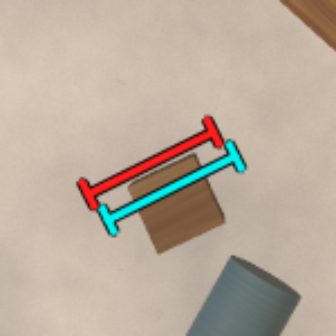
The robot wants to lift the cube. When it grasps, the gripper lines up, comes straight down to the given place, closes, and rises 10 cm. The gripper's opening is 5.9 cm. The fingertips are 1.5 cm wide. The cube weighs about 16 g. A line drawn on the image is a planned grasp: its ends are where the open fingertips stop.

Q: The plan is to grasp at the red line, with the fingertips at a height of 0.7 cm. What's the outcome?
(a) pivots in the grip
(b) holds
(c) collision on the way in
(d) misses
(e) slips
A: b
